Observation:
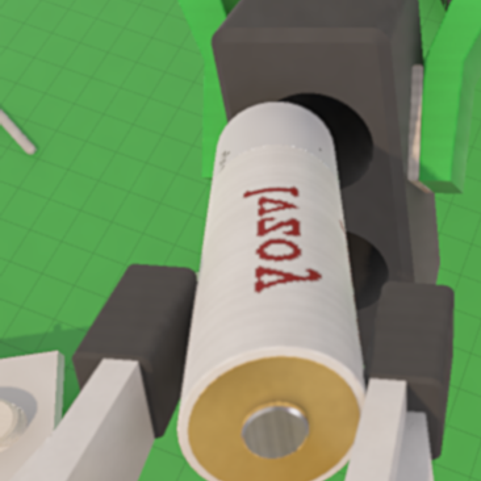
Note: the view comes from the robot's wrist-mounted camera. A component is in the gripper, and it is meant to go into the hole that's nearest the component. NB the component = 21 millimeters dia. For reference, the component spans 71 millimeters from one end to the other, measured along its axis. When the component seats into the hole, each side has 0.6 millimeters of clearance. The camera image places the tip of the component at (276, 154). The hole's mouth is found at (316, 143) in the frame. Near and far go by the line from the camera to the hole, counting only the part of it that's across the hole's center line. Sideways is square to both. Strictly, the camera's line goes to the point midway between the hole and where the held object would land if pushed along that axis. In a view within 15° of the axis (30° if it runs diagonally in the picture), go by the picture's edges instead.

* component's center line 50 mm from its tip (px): (275, 318)
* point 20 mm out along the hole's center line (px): (287, 206)
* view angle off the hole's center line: 36°
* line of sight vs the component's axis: 26°
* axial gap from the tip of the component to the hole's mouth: 6.7 mm
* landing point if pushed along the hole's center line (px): (286, 134)
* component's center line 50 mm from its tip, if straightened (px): (169, 358)

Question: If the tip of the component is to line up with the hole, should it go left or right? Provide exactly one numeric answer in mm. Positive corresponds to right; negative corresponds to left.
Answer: 5.8

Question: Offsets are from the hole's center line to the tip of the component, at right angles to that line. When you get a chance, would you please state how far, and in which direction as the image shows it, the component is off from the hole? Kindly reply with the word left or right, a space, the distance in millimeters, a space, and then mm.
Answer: left 5.8 mm

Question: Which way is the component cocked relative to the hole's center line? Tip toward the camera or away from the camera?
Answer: away

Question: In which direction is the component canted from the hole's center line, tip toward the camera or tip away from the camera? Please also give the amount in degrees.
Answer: away, 14°
